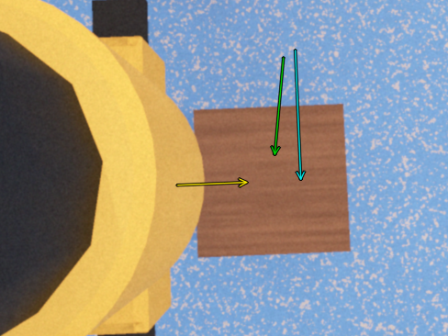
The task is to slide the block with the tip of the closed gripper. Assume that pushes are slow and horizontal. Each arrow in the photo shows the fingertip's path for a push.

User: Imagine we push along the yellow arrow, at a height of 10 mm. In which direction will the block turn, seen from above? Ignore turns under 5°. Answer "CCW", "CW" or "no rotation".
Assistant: no rotation
